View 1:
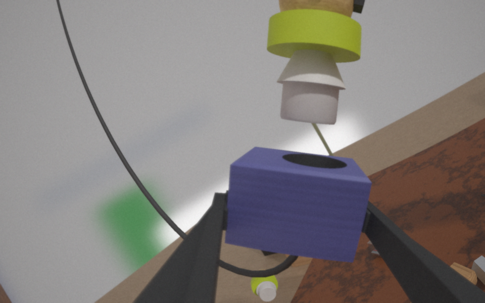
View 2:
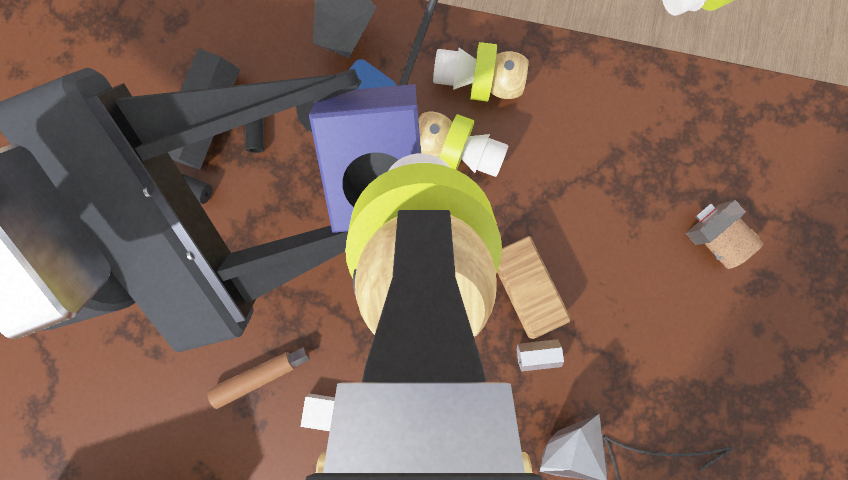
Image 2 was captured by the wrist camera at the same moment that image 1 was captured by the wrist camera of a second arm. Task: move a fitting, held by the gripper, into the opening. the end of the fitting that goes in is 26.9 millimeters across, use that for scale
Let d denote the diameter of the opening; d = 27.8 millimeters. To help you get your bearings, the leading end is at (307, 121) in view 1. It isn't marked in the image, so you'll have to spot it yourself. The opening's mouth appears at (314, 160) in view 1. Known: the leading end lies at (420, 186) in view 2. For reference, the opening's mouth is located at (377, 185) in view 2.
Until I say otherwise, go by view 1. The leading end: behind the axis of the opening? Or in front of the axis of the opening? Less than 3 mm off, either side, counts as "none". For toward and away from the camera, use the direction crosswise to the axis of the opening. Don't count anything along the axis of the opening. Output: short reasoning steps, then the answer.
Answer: View 1: leading end at (307, 121), opening at (314, 160)
View 2: leading end at (420, 186), opening at (377, 185)
Let g be the gap along the axis, d the offset away from view 1's camera, and s the offset to the right in view 1
s ≈ -5.1 mm
In view 1 it looks 17.9 mm out along the axis: 0.98 g + 0.18 d = 17.9
In view 2 it looks 15.5 mm across the axis (right is positive): 0.98 d + 0.21 s = 15.5
Solving: g = 15.2 mm, d = 16.9 mm
=> Behind
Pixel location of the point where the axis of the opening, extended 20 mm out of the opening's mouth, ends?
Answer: (320, 112)
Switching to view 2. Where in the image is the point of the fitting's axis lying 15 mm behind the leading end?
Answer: (421, 205)
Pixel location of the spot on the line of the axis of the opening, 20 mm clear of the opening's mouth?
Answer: (374, 208)
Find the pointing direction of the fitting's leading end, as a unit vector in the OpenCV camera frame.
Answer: [-0.03, -0.51, 0.86]
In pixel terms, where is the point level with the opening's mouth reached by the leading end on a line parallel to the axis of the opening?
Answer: (419, 170)
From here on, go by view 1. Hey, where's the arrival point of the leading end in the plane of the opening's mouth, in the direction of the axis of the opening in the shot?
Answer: (304, 152)
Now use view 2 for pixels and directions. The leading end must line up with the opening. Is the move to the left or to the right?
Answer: Left
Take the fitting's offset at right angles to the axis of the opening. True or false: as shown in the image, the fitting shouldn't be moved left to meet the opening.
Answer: False
